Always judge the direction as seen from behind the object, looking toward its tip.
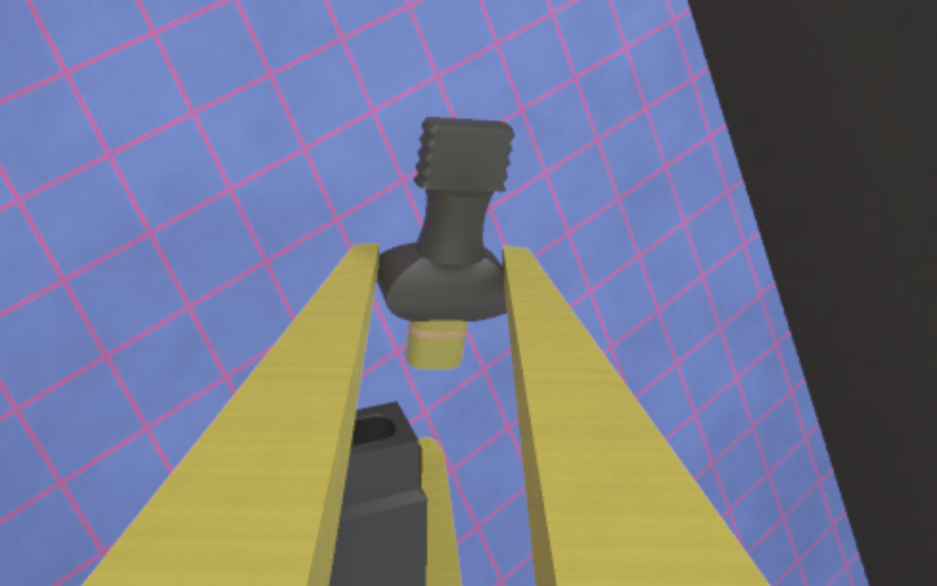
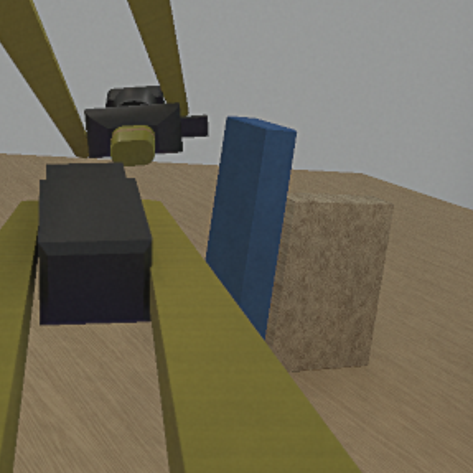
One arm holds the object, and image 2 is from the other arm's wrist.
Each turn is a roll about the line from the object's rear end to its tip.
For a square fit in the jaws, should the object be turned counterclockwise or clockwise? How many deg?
clockwise, 15.7°
